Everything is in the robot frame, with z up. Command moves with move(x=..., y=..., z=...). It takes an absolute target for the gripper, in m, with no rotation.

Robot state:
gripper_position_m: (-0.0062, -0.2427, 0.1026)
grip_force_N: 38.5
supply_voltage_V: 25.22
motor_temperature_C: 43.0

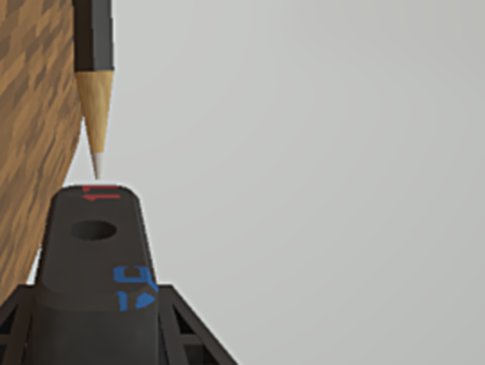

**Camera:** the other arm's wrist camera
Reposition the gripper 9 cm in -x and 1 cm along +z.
move(x=-0.0962, y=-0.2427, z=0.1126)
